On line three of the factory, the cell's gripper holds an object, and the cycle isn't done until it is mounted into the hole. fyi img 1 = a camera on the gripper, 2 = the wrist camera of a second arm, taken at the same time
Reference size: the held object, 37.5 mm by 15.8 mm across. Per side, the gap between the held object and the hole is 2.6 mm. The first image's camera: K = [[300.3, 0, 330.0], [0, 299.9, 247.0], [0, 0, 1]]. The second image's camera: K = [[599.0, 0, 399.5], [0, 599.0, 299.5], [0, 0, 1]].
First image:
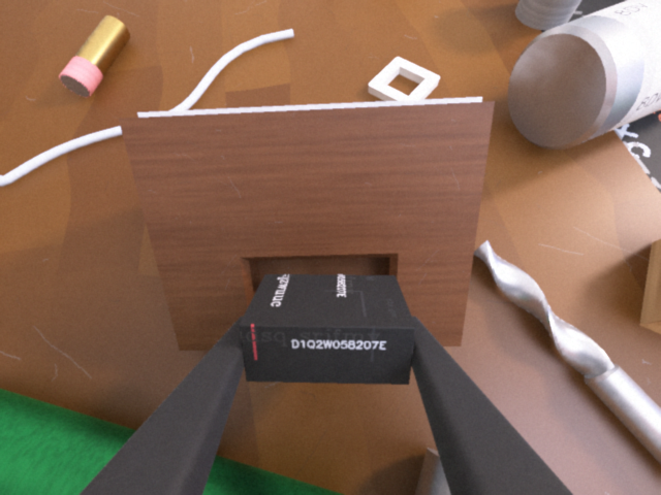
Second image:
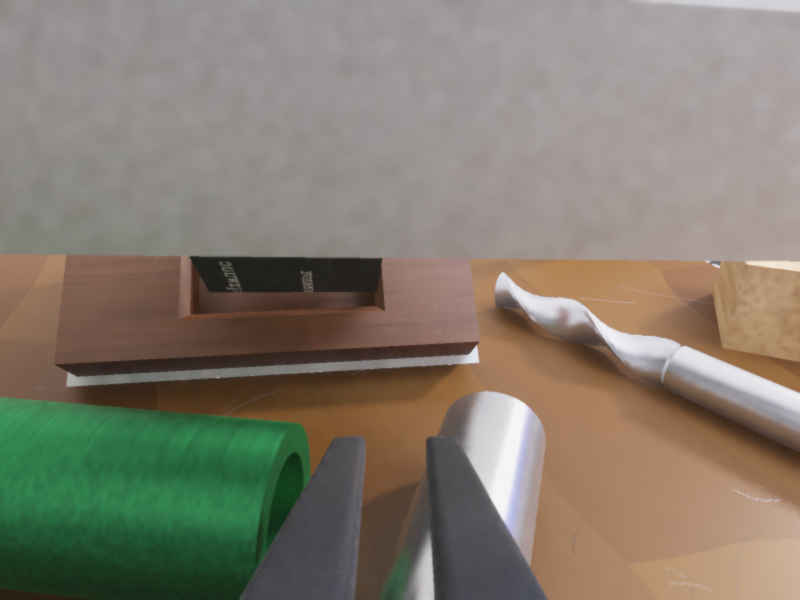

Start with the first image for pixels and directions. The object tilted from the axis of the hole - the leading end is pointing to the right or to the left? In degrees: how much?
0°

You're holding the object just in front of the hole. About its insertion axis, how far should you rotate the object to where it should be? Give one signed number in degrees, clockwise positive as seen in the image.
-2°

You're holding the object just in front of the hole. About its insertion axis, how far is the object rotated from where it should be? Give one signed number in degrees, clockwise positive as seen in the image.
+2°
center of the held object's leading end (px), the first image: x=330, y=298
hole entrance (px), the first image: x=320, y=292
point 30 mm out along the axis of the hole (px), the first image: x=312, y=361
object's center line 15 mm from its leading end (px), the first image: x=328, y=328
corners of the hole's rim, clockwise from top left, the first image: x=247, y=263, x=391, y=259, x=389, y=320, x=255, y=322
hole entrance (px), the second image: x=282, y=265
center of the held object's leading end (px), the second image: x=295, y=260
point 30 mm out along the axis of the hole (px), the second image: x=269, y=203
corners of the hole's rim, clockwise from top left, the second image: x=190, y=228, x=370, y=223, x=376, y=303, x=187, y=311
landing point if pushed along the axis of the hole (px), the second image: x=296, y=266
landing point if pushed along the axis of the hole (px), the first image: x=330, y=293

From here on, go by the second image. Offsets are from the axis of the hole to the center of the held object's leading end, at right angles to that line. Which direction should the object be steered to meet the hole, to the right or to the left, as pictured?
It should be steered to the left.
